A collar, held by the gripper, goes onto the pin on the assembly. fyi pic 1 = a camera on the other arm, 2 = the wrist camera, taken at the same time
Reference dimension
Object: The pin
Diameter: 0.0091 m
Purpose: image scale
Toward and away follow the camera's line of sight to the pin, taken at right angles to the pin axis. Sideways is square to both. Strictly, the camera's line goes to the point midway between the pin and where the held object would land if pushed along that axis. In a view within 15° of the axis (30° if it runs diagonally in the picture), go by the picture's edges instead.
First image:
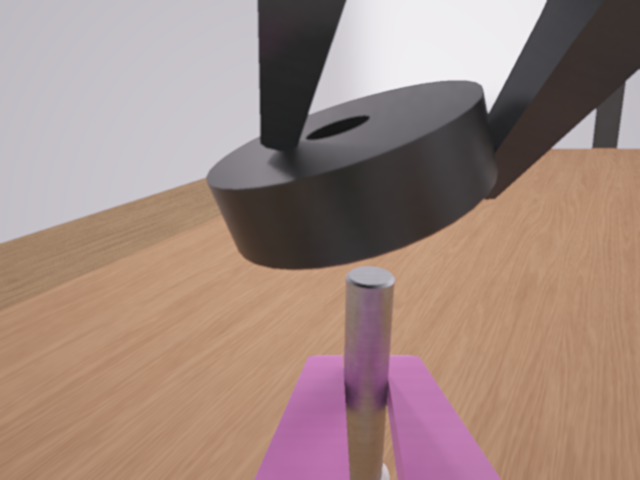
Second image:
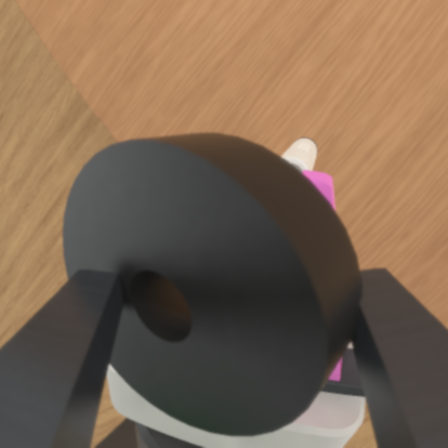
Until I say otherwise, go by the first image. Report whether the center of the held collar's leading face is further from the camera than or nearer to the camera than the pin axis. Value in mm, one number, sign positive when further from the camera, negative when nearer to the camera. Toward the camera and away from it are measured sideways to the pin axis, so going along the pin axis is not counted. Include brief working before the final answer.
The first image: leading end at [359, 198], pin at [370, 275]
The second image: leading end at [217, 274], pin at [260, 226]
Let g be the gap along the axis, d the offset away from the first image's camera, and s the offset to the right in the first image
s ≈ -2.4 mm
In the first image it looks 12.5 mm out along the axis: 0.91 g + 0.42 d + 0.01 s = 12.5
In the second image it looks 9.6 mm out along the axis: 0.36 g - 0.91 d - 0.18 s = 9.6
Solving: g = 15.6 mm, d = -3.9 mm
Answer: -3.9
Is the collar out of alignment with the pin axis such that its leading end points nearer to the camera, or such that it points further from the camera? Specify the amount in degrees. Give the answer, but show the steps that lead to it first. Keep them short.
If it were straight, the collar would be seen about 75° from end-on
It's seen about 69° from end-on
Its tail end leans 75 - 69 = 6° nearer to the camera, so its leading end points further from the camera
Answer: 6° further
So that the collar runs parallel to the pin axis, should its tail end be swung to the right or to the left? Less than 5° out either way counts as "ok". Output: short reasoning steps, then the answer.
Leading end at [359, 198]
10 mm back along its center line: [341, 141]
If it were straight, that would be at [361, 137]
The difference has a component of 19.3 px to the left
At about 6.37 px/mm, that's 19.3 / 6.37 = 3.0 mm
Its tail end leans asin(3.0 / 10) = 17° that way, so its leading end points to the right
Answer: right
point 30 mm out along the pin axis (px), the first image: [377, 106]
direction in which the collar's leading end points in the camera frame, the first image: [0.31, 0.86, 0.41]
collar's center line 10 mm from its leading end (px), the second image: [171, 300]
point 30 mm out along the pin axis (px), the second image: [208, 306]
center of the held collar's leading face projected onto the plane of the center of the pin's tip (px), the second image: [241, 240]
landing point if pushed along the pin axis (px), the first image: [356, 283]
